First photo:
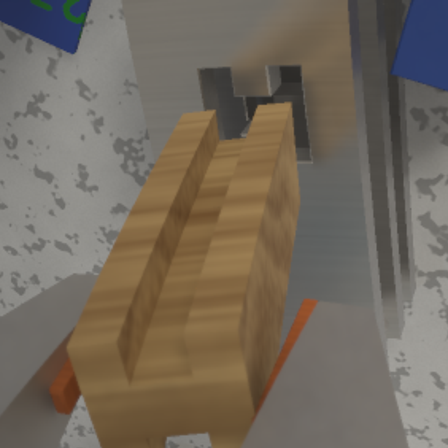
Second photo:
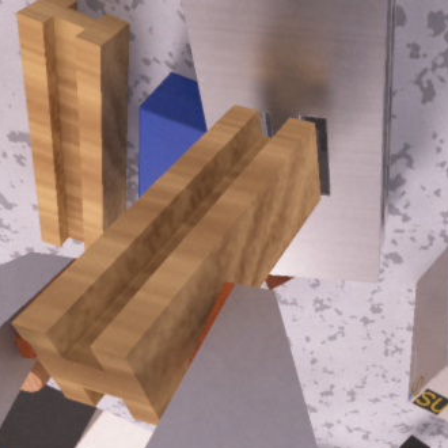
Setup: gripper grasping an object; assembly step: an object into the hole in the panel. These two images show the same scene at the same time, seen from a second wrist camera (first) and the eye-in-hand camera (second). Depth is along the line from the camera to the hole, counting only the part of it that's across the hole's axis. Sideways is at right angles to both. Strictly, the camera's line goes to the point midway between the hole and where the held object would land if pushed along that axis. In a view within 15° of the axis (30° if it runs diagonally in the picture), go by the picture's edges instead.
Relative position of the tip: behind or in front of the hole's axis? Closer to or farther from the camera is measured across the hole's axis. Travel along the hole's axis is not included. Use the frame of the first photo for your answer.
behind
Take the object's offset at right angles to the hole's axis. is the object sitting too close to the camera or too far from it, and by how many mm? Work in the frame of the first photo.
too far from the camera, 3.7 mm
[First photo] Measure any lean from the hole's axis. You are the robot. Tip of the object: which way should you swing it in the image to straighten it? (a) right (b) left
a
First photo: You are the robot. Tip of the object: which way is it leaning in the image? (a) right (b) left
b
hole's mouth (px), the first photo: (255, 115)
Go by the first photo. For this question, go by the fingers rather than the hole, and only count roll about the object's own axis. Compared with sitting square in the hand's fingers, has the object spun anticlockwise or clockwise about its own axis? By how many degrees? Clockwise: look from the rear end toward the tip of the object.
5.6 deg anticlockwise
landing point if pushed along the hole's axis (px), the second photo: (286, 138)
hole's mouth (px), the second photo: (288, 155)
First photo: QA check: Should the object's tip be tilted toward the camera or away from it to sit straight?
The tip should be tilted 13.4° toward the camera.
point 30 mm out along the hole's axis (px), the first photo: (202, 185)
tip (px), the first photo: (242, 157)
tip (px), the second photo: (279, 154)
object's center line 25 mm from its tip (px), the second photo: (237, 205)
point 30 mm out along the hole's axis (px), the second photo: (266, 208)
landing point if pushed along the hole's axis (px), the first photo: (258, 136)
